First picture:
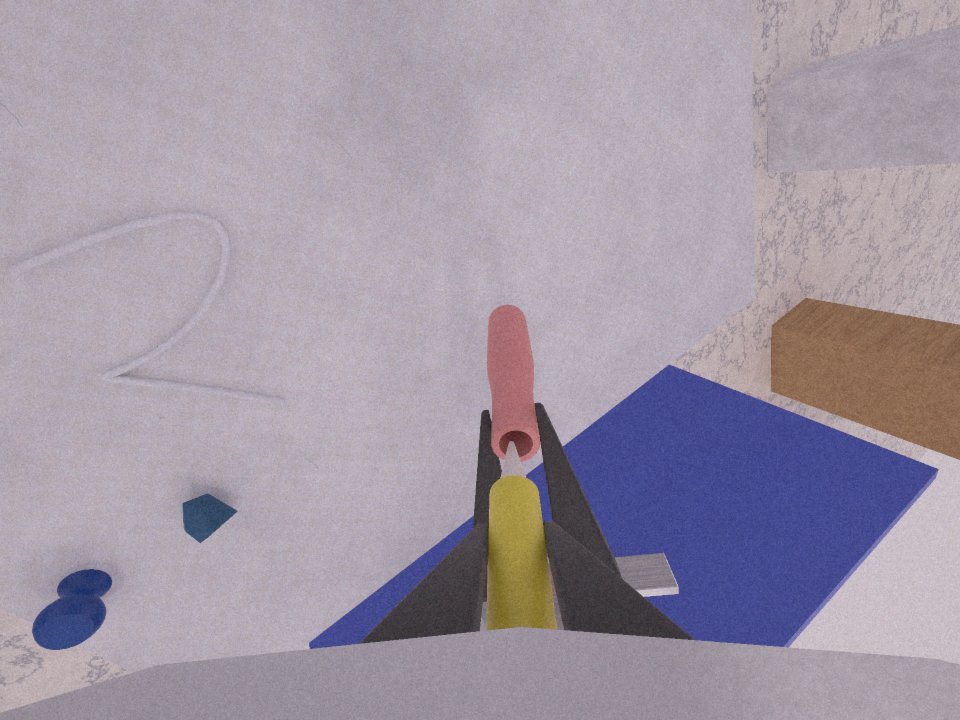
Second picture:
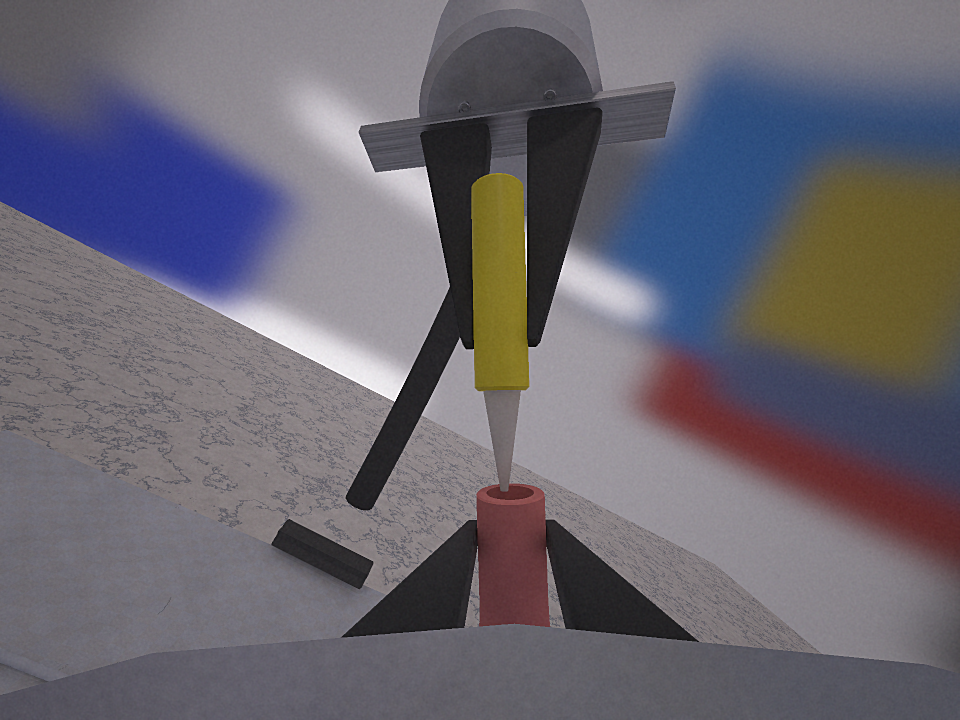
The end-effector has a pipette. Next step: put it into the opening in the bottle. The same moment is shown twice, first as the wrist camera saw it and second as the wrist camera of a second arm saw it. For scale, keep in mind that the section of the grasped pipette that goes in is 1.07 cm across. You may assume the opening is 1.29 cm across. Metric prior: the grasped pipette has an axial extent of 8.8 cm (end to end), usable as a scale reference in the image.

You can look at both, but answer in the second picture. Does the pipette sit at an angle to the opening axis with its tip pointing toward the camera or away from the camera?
Toward
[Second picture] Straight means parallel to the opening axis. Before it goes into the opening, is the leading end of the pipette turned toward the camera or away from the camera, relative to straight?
toward
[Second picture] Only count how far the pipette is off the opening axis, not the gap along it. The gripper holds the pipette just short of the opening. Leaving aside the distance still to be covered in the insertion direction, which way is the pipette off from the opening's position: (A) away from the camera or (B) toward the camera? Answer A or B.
A
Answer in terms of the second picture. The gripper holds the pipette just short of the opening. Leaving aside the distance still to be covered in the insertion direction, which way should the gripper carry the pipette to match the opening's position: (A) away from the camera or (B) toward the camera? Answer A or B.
B
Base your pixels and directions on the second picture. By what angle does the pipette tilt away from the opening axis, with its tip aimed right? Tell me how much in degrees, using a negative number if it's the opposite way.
0
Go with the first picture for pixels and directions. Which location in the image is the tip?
[511, 443]
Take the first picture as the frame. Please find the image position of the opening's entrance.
[515, 444]
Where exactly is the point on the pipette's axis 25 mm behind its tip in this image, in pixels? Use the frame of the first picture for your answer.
[513, 487]
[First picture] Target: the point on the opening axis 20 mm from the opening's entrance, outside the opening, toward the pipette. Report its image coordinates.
[518, 482]
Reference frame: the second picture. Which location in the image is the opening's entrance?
[510, 492]
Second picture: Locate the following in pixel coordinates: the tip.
[504, 490]
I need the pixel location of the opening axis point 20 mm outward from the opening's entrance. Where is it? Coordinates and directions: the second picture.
[507, 418]
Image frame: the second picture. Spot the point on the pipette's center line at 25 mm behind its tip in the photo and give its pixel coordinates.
[502, 399]
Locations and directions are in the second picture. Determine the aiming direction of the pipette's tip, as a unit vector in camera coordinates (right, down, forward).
[0.02, 0.99, -0.11]
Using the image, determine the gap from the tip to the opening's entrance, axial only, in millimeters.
0.2
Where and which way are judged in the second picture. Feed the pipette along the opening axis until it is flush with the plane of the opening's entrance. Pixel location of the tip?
[504, 491]
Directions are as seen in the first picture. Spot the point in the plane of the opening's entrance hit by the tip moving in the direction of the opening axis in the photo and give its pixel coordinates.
[511, 443]
